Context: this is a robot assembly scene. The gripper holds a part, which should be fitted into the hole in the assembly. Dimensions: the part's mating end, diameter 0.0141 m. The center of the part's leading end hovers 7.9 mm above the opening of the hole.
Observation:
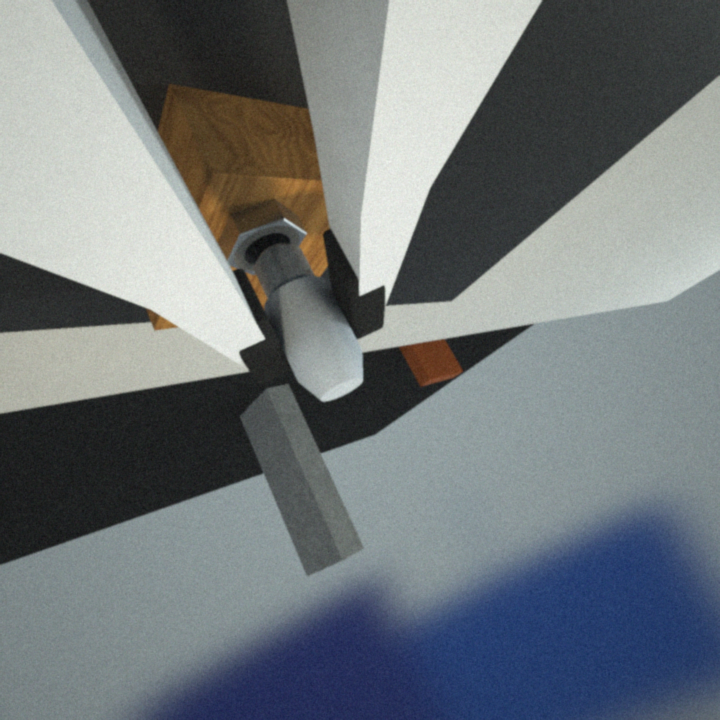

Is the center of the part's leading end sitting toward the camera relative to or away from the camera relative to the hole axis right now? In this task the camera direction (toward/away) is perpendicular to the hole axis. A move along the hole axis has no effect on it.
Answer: toward

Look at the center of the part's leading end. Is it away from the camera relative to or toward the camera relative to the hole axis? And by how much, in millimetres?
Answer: toward, 8.3 mm
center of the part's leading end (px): (275, 255)
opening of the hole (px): (267, 249)
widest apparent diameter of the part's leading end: 36 px
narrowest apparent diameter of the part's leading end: 19 px
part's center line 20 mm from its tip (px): (305, 315)
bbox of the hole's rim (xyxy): [244, 232, 290, 264]
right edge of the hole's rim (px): (289, 238)
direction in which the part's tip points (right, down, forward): [-0.44, -0.85, 0.28]
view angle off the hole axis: 58 degrees
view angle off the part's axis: 59 degrees
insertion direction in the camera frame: [-0.44, -0.85, 0.28]
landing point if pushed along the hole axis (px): (264, 232)
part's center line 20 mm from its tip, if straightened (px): (305, 315)
